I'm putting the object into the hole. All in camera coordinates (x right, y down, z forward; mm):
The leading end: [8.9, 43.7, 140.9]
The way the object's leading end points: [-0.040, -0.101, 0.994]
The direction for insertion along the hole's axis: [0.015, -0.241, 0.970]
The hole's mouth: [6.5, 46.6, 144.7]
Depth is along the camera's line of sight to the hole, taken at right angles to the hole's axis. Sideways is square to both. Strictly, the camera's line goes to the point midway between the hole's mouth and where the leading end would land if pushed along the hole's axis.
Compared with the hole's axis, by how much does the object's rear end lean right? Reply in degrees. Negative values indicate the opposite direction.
3.7
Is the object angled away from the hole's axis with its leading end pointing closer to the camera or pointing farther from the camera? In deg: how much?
7.9° farther
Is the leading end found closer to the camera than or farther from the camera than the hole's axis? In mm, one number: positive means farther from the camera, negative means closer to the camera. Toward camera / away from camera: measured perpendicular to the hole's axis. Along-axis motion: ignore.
-3.6
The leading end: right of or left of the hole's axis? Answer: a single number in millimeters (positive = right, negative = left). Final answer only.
2.7
